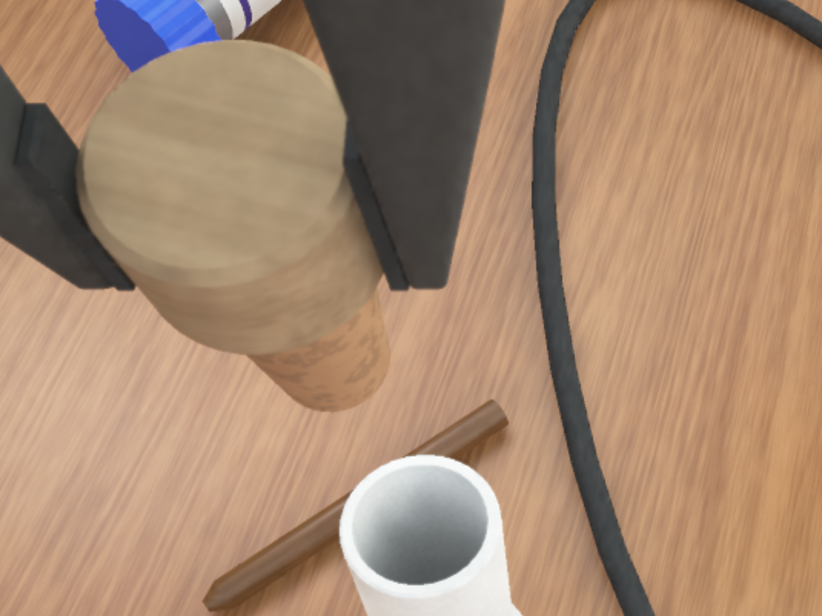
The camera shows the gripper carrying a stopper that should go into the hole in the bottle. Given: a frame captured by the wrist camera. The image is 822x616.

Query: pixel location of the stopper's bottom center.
(333, 358)
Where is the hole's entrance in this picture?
(420, 523)
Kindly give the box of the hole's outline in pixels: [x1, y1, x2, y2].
[352, 464, 488, 585]
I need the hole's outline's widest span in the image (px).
137 px
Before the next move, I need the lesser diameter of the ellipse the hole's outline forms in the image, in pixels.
119 px
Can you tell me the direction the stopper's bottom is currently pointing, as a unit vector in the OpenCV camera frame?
[-0.01, 0.31, 0.95]
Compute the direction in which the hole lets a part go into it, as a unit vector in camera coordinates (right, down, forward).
[-0.05, 0.48, 0.88]
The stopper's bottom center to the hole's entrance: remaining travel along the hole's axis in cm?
2.33 cm
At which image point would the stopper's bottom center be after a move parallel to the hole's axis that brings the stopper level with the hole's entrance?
(365, 464)
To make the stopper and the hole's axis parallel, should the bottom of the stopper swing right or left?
left
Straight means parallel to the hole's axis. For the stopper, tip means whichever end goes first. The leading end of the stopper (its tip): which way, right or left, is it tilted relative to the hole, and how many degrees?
Right, 5°
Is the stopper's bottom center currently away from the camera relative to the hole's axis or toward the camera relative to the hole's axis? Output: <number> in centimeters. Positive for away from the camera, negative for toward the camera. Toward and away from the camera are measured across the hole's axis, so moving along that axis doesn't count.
+1.00
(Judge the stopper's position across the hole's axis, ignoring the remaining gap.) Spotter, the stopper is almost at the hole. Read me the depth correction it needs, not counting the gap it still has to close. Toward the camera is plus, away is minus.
+10.0 mm
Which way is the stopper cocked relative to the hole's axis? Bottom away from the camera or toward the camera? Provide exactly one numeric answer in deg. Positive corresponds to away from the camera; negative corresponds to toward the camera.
+10
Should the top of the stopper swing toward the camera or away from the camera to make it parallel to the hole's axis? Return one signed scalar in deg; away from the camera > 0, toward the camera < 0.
+10
